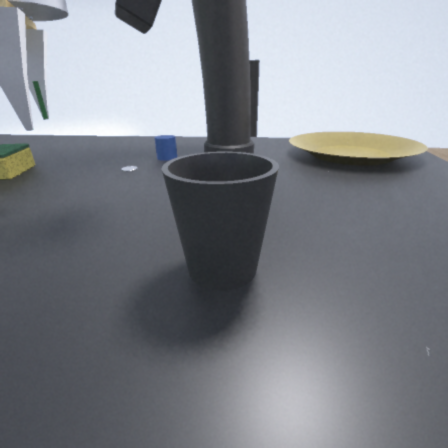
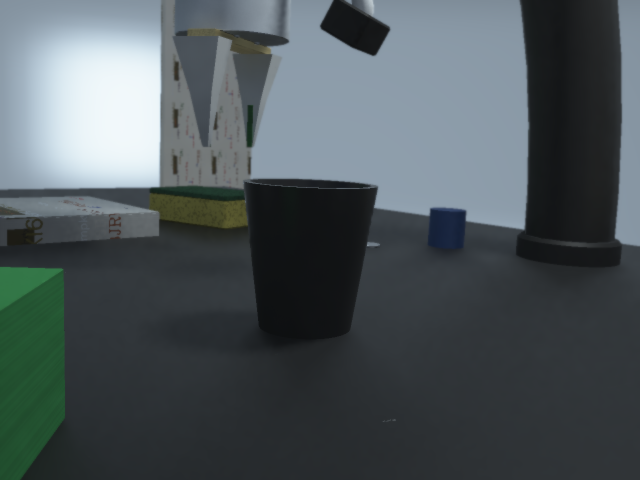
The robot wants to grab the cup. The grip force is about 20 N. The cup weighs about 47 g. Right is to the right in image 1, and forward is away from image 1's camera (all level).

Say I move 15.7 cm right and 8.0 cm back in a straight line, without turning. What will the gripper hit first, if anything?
Nothing
